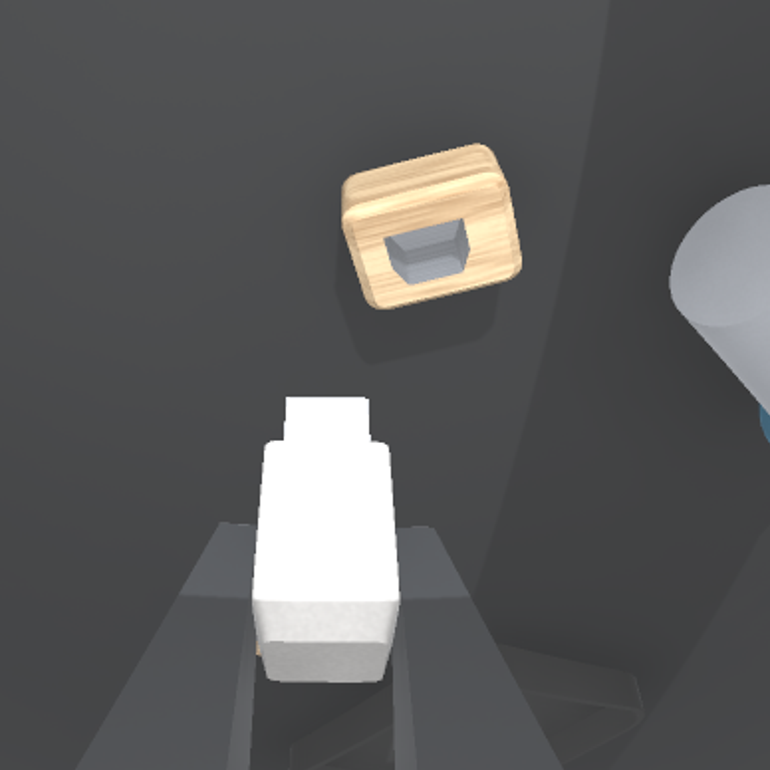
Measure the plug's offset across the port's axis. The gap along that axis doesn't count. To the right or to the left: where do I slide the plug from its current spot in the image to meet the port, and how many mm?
To the right, 18.9 mm
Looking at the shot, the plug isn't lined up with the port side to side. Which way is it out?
Left
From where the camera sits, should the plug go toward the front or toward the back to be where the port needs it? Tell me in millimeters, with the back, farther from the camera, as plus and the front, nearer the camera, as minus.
-19.1 mm
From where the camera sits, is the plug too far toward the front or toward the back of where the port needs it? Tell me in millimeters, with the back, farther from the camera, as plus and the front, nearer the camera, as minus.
+19.1 mm
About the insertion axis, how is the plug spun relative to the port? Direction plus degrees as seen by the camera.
CW 17°
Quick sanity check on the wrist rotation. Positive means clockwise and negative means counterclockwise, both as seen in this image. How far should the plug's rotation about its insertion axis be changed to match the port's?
-17°
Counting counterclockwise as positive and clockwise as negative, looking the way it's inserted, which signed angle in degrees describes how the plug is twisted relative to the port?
-17°
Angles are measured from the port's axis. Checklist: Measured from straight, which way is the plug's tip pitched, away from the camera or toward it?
The tip is pitched 3° toward the camera.
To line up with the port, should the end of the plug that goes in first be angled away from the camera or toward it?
away
